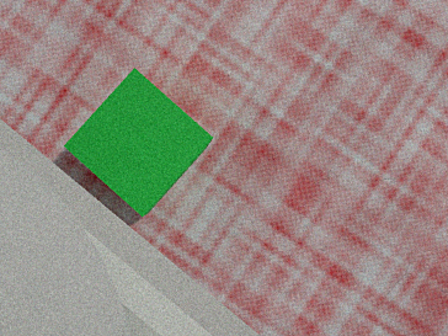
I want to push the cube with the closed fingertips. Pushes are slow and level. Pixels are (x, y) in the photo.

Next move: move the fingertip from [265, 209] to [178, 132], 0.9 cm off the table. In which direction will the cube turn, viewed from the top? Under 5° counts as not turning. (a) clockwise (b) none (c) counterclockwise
c
